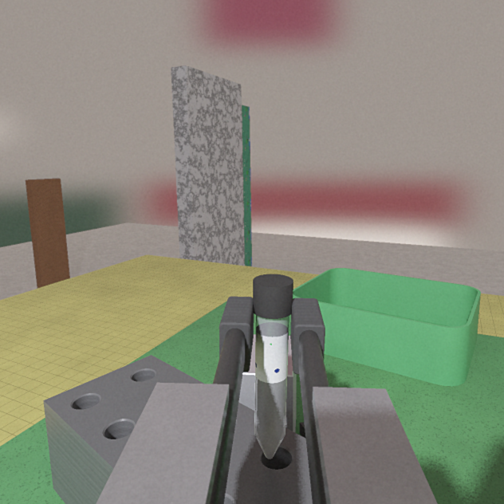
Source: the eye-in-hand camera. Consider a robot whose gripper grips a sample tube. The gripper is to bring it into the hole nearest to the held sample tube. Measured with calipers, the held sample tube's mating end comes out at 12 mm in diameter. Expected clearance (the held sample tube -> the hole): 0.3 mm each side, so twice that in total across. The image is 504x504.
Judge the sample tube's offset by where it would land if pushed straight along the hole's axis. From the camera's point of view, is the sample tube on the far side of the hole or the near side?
The near side

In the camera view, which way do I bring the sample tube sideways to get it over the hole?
To the right

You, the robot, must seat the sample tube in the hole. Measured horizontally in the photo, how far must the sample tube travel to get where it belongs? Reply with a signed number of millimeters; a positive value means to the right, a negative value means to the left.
+2.8 mm

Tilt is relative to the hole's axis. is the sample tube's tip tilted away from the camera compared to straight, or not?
yes

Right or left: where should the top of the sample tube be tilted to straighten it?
left

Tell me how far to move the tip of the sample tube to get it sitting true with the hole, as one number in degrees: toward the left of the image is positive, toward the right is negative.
-2°
